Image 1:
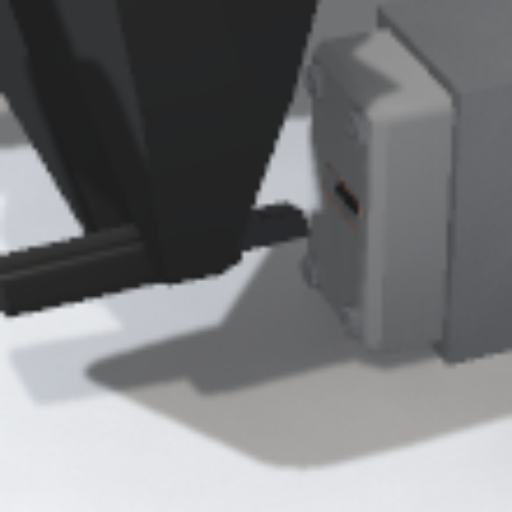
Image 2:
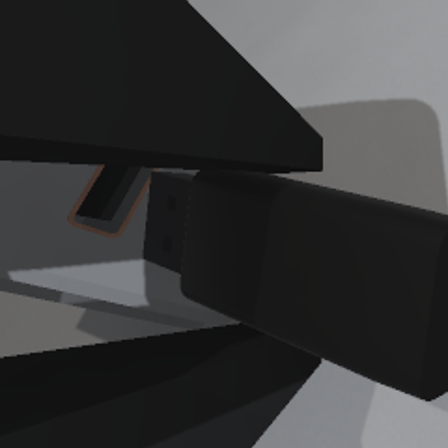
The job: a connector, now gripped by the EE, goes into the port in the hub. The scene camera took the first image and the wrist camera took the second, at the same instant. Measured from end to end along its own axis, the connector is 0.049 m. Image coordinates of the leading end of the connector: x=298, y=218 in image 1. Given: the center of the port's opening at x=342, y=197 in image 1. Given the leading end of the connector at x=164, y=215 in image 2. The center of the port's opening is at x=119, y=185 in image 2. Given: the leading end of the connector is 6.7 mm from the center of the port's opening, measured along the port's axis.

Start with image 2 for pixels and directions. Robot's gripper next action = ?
Tilt the connector's rear end 6° up in the image and 3° closer to the camera, pivoting on its tip. Twist it 24° clockwise, as seen from its rear end. Shift the connector 3.3 mm up in the image and 3.1 mm closer to the camera. Then push it straight in.

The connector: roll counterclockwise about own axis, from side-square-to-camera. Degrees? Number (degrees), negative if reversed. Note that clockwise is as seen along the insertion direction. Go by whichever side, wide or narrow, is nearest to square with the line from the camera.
21
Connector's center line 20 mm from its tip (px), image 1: x=178, y=246
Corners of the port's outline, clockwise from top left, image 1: x=326, y=164, x=358, y=202, x=357, y=230, x=326, y=192
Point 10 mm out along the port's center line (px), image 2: x=155, y=189
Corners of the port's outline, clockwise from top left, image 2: x=122, y=135, x=161, y=154, x=116, y=235, x=71, y=220
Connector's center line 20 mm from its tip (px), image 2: x=257, y=245
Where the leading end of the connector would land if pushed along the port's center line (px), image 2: x=140, y=211
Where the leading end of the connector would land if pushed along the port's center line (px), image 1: x=335, y=210

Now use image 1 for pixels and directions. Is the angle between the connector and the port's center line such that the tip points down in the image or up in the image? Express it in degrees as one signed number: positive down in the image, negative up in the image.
-1

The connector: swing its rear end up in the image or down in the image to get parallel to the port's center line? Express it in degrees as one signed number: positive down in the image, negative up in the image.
-1
